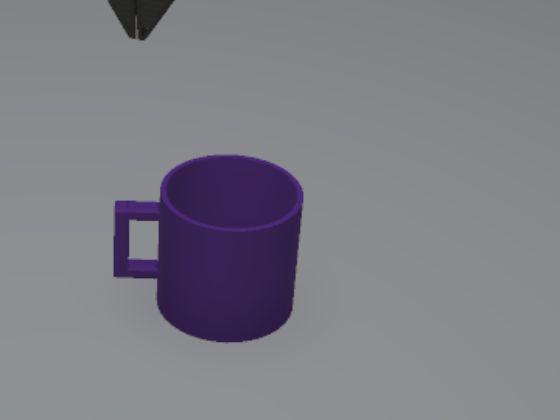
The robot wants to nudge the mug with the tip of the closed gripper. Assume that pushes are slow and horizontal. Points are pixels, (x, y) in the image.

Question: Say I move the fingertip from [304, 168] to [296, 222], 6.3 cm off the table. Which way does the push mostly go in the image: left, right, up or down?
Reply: down

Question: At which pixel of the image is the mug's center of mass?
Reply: [218, 256]

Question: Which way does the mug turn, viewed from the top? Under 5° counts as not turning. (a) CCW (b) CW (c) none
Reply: b
